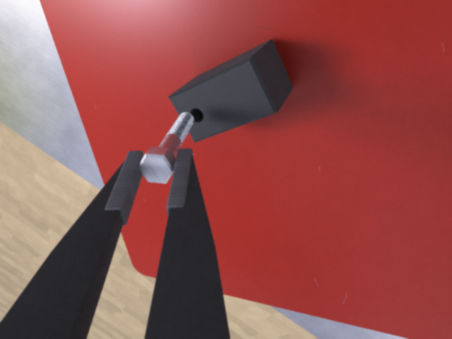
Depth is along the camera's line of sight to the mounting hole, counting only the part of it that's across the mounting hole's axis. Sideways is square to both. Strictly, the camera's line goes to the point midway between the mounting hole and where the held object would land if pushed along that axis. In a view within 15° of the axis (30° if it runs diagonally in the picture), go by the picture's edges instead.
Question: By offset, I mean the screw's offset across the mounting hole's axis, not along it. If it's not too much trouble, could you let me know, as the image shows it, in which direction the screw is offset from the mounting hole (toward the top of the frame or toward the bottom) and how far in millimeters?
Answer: Toward the top of the frame, 2.0 mm

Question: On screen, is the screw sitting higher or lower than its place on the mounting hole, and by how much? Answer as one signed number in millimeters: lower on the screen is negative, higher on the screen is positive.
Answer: +2.0 mm

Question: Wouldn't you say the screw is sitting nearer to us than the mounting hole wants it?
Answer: Yes

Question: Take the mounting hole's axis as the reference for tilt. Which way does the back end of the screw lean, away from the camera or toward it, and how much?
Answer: Toward the camera, 12 degrees.

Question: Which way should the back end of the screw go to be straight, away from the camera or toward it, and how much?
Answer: Away from the camera, 12 degrees.
